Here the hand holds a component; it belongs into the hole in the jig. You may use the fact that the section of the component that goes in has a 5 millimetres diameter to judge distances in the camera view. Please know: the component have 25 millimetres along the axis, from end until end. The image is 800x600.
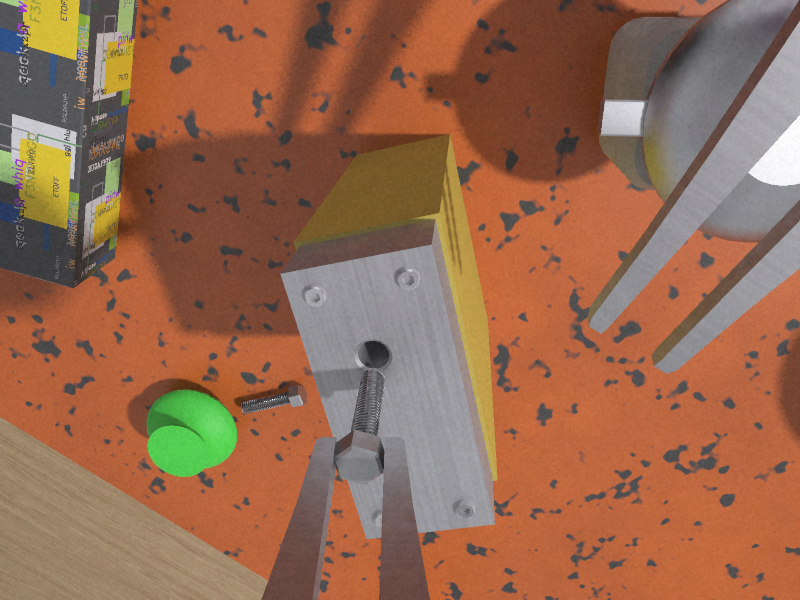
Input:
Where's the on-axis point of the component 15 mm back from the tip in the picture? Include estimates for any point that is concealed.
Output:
(365, 427)
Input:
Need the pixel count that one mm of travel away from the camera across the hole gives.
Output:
4.4
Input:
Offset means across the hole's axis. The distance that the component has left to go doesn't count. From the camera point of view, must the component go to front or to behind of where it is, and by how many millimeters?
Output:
To front, 4.6 mm
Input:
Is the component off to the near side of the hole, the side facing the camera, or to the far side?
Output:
far
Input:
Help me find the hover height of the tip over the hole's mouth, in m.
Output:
0.0004
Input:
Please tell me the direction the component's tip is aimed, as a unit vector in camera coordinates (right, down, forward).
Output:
[0.07, -0.50, 0.87]
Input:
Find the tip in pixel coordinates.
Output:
(373, 378)
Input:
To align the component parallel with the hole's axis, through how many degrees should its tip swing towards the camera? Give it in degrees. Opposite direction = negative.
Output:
-5.0
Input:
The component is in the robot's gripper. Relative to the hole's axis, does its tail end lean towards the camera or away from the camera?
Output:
Away
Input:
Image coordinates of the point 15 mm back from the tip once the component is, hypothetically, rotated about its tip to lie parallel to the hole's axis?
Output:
(362, 420)
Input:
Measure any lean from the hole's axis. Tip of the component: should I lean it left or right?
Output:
Right.
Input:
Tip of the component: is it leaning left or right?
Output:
Left.
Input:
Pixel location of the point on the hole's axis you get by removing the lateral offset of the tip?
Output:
(373, 357)
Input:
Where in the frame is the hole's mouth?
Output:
(373, 356)
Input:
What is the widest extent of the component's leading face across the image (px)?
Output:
24
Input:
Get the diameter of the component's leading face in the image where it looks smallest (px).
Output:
19
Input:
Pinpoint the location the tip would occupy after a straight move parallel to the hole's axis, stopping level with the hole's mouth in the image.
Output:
(373, 377)
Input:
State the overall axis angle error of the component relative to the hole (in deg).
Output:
5.6
